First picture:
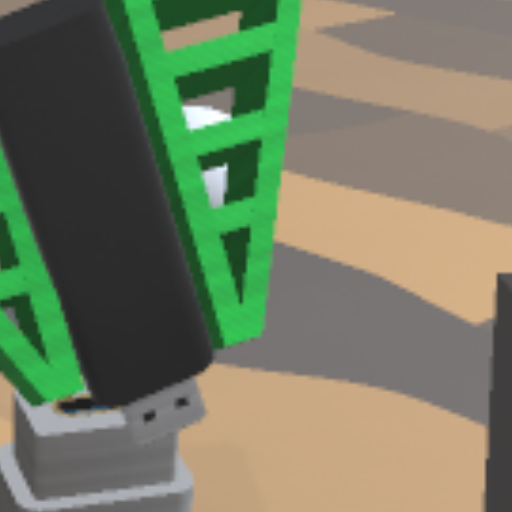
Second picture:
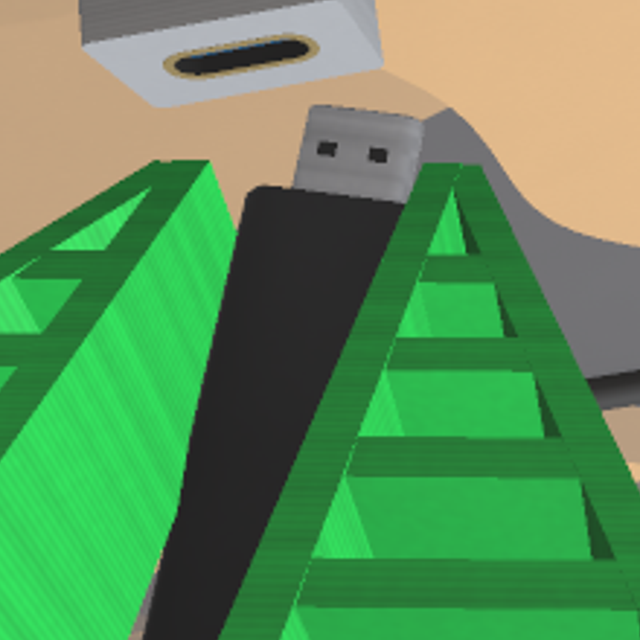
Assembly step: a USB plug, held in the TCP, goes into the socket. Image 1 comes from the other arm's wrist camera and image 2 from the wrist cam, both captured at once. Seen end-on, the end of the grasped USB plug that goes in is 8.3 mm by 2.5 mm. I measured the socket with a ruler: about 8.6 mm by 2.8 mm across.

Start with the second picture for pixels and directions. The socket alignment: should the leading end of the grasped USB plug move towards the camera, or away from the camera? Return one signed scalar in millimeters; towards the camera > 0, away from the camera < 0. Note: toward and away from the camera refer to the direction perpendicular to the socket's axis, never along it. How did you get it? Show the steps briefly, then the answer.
The second picture: tip at (367, 114), socket at (242, 57)
The first picture: tip at (169, 428), socket at (96, 403)
Let g be the gap along the axis, d the offset away from the second picture's camera, and s the offset to the right in the second picture
s ≈ 7.5 mm
In the second picture it looks 4.3 mm out along the axis: 0.89 g + 0.46 d - 0.02 s = 4.3
In the first picture it looks -2.2 mm out along the axis: 0.86 g - 0.51 d + 0.01 s = -2.2
Solving: g = 1.4 mm, d = 6.9 mm
So: 6.9

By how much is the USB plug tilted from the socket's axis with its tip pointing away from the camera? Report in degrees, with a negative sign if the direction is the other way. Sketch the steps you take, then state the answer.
If it were straight, the USB plug would be seen about 66° from end-on
It's seen about 72° from end-on
Its back end leans 72 - 66 = 6° away from the camera, so its tip points towards the camera
So: -6

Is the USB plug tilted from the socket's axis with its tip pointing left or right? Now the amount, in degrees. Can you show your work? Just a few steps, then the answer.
Tip at (367, 114)
20 mm back along its center line: (309, 387)
If it were straight, that would be at (405, 383)
The difference has a component of 95.6 px left
At about 15.41 px/mm, that's 95.6 / 15.41 = 6.2 mm
Its back end leans asin(6.2 / 20) = 18° that way, so its tip points right
So: right, 18 degrees

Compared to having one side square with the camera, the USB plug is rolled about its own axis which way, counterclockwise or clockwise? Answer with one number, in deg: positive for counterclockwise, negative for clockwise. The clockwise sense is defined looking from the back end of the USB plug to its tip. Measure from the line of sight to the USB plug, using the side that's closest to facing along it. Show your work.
Across its tip, its midline runs from (311, 107) to (423, 121)
Square to the camera, that would run from (308, 100) to (425, 128)
So it's rolled about 21° counterclockwise
So: 21
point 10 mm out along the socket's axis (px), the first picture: (99, 321)
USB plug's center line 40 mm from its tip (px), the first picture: (59, 95)
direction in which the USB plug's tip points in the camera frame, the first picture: [0.27, 0.80, 0.53]
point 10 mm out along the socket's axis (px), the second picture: (259, 200)
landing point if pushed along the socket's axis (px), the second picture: (365, 96)
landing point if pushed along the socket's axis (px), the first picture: (169, 439)

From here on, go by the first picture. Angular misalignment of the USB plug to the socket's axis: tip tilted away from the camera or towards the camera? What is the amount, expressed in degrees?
away, 7 degrees

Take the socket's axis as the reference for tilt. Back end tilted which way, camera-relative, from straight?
Toward the camera.
